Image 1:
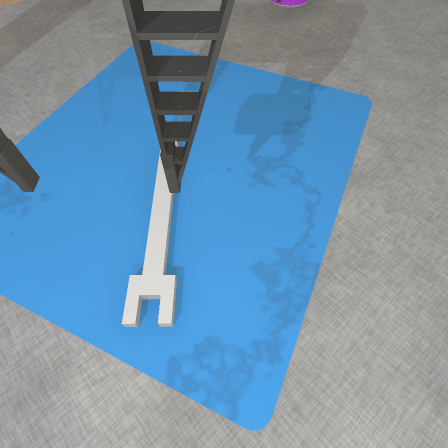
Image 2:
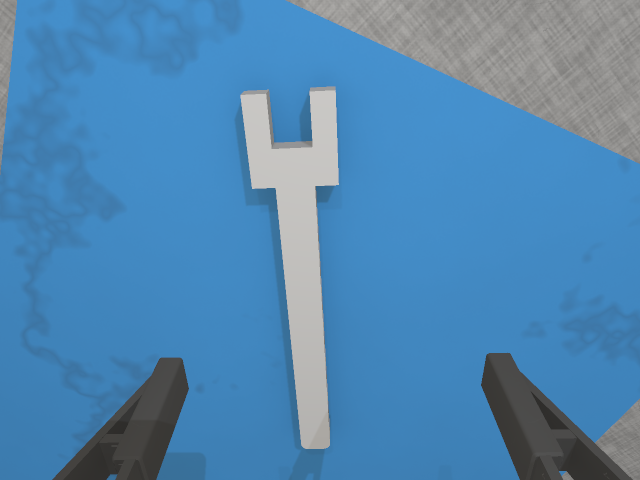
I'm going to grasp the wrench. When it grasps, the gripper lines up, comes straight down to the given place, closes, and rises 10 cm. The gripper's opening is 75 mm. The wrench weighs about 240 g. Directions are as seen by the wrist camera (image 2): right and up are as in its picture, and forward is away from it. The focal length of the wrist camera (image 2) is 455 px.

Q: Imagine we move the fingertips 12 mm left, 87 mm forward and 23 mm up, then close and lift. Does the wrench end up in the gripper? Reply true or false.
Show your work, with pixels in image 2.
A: Open fingertips: (217, 265) and (385, 262)
Their height above the table: 3 mm
Way in: clear.
The fingers overlap it by 6 mm from their tips.
Width at the pads: 15 mm
Once gripped, the pads press on it head-on.
Weight: about 240 g
Center of mass: (303, 285), 10 mm horizontally from the middle of where it's gripped
The pads can hold that.
Answer: true

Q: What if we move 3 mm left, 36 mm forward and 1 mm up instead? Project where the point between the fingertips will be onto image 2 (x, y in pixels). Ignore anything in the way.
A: (320, 336)

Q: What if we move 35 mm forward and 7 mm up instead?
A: (330, 319)
